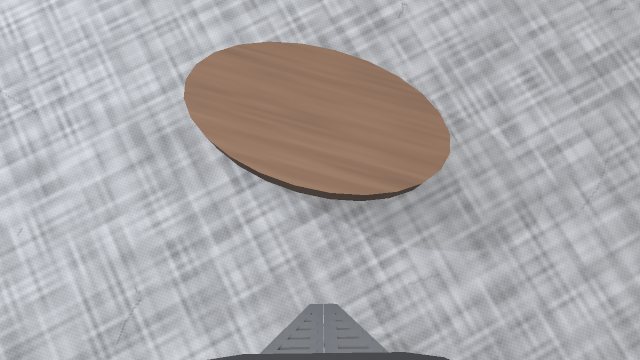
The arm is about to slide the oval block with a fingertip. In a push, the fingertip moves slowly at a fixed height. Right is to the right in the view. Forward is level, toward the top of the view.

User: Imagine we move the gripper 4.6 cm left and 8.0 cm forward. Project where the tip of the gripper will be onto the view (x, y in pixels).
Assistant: [195, 77]

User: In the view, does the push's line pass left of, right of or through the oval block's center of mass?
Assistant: Left of it

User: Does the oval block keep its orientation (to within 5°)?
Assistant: No
